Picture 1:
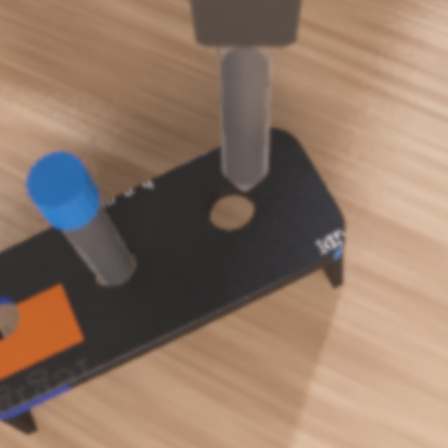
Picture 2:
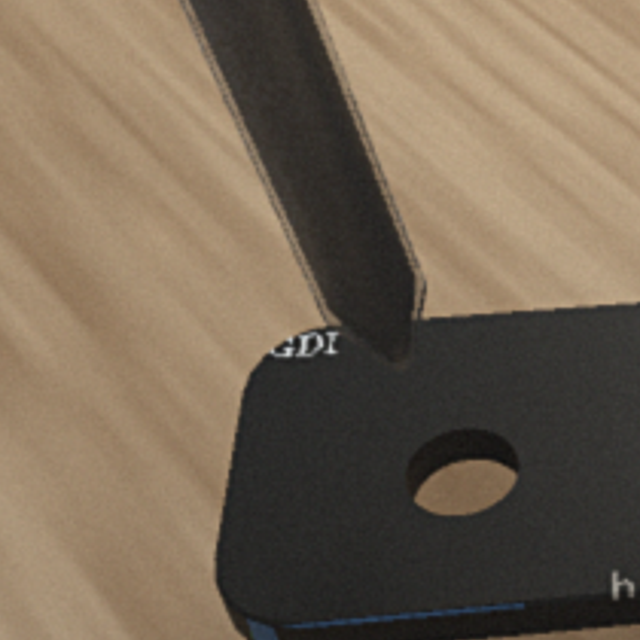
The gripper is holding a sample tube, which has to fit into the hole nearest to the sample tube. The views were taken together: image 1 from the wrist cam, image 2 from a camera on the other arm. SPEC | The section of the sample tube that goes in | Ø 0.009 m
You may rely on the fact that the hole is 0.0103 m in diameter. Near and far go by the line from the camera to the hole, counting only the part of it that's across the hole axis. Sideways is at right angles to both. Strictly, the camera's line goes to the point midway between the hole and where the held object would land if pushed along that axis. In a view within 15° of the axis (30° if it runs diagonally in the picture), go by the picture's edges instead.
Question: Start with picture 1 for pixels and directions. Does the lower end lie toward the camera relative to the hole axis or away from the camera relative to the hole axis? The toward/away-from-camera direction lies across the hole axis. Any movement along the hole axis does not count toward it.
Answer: Toward
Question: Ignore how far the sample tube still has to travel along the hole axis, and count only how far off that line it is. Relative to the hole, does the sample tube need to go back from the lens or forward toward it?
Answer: Back from the lens, 2.0 mm.
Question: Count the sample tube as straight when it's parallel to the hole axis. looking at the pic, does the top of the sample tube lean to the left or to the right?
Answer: right
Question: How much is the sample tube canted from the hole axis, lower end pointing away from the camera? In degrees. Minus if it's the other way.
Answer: -1
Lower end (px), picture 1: (245, 185)
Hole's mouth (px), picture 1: (230, 207)
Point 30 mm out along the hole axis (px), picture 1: (210, 140)
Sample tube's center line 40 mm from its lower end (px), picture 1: (244, 67)
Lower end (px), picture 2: (400, 361)
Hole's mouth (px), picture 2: (462, 470)
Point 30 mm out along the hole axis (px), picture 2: (409, 233)
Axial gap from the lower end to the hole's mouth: 12.3 mm
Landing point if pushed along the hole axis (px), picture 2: (422, 450)
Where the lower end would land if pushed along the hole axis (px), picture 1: (251, 210)
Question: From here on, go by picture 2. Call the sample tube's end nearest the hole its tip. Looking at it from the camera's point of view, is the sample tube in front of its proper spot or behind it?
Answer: behind
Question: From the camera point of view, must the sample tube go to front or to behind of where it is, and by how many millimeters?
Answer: To front, 3.6 mm
